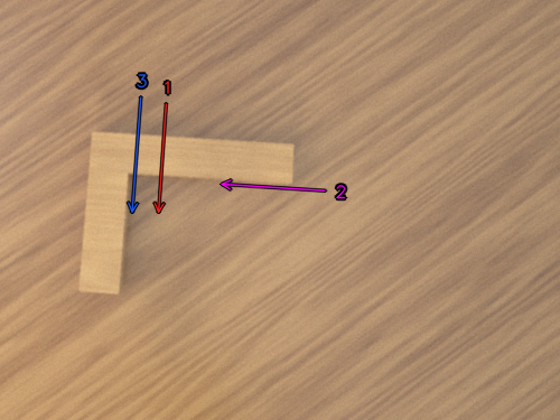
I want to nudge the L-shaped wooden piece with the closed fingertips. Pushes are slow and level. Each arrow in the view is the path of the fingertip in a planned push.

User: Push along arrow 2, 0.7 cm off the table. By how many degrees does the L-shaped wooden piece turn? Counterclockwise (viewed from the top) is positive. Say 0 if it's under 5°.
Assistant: 0
